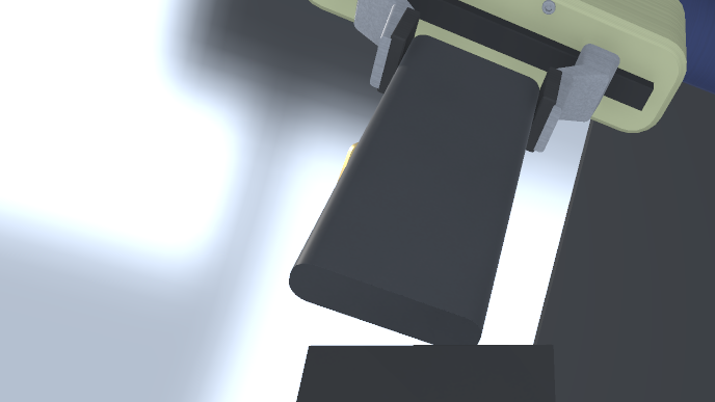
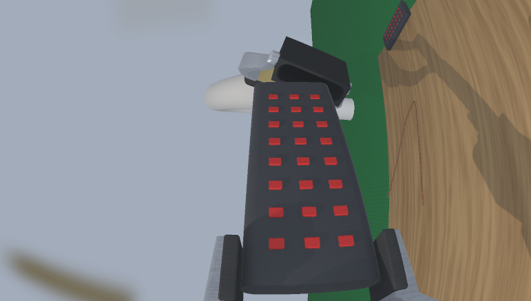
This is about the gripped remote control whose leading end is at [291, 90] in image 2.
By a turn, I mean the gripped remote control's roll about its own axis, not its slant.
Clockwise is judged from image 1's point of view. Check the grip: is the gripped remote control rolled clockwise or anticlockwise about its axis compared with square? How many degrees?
0°
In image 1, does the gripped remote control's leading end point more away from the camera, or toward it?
Toward
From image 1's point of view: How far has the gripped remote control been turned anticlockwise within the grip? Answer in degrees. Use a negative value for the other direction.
0
